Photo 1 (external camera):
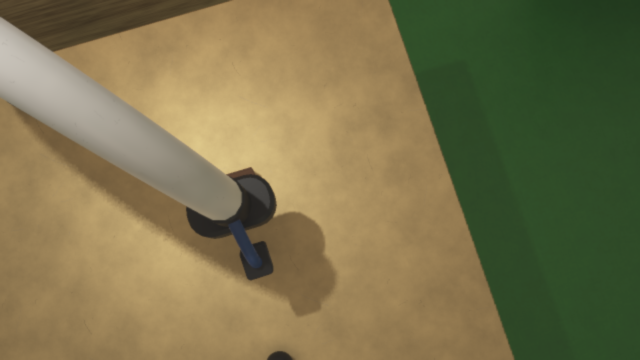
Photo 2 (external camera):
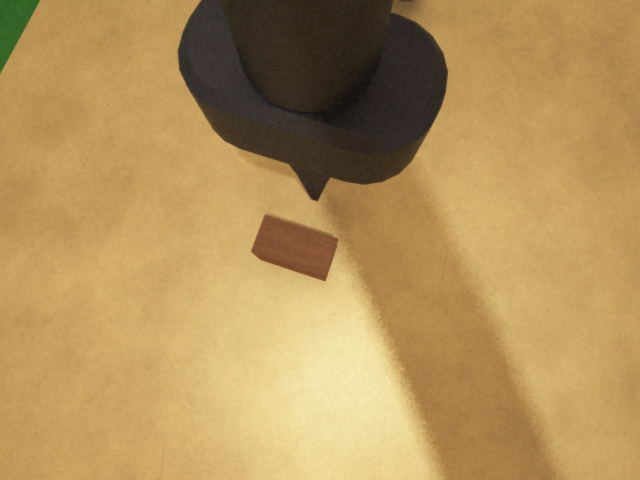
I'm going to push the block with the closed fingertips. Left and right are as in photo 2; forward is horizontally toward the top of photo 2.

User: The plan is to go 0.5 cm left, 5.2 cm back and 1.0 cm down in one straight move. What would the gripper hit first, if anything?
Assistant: The block
